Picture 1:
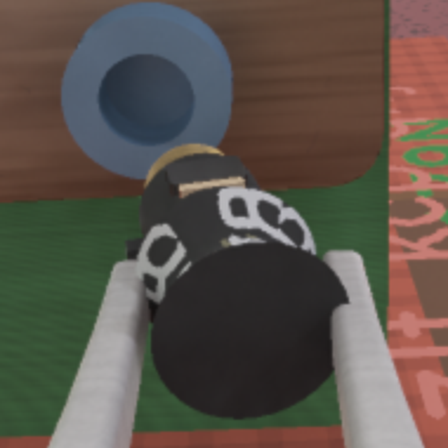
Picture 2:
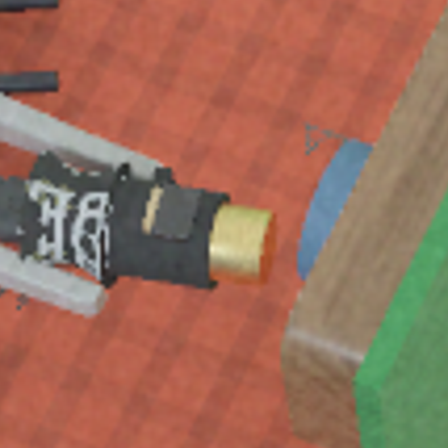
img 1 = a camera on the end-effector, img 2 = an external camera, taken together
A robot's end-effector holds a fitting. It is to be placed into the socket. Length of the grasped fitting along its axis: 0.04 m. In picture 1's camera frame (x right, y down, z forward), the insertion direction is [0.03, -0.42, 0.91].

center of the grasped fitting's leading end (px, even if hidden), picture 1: (190, 186)
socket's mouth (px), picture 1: (146, 101)
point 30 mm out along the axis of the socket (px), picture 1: (123, 183)
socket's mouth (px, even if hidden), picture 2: (329, 209)
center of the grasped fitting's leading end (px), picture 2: (268, 249)
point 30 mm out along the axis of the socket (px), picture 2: (164, 148)
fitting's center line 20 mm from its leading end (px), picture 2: (152, 230)
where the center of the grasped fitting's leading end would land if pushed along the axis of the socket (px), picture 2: (317, 267)
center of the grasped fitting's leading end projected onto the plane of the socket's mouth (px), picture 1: (193, 161)
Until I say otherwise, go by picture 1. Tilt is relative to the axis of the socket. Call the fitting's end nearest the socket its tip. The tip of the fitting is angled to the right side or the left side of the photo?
It is angled to the left side.
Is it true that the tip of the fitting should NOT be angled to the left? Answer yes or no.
yes
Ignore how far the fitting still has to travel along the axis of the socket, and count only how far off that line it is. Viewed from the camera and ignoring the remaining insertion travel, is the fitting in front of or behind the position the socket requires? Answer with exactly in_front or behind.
behind
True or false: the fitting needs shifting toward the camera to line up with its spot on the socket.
True
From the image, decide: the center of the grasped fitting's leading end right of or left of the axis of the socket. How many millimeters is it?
8 mm right
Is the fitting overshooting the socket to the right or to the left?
right
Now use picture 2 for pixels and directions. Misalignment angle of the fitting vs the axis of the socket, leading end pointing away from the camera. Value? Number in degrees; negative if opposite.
4
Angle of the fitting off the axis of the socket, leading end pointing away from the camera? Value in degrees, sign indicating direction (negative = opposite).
4
